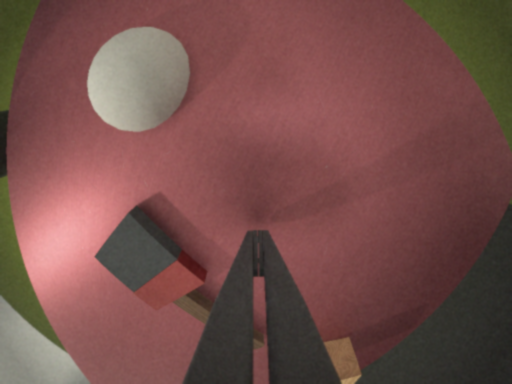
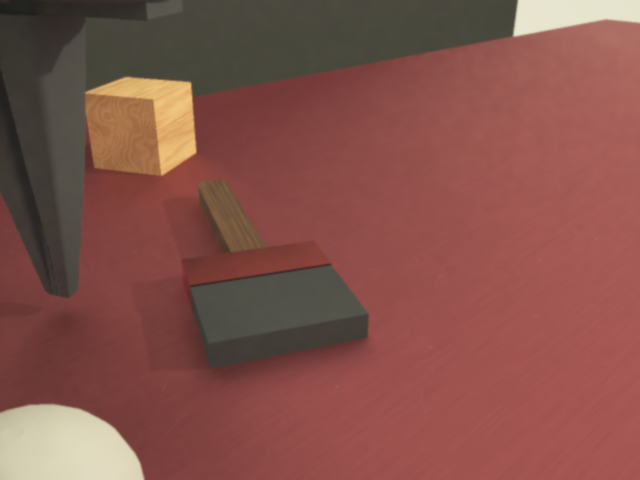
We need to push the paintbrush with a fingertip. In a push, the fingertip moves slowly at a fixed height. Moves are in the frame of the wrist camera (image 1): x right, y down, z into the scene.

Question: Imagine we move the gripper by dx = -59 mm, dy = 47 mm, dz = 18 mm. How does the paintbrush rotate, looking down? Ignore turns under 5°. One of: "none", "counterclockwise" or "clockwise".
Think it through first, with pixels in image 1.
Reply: The push goes from (257, 233) to (180, 285).
In image 1, it goes mostly left.
The center of mass is at (173, 288).
The push's line passes through the center of mass.
Pushing left, through the center of mass, slides it with almost no turn.
Answer: none

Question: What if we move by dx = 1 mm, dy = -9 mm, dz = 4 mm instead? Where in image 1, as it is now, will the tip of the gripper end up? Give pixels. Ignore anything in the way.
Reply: (258, 218)

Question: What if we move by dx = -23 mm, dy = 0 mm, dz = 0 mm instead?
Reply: (220, 233)
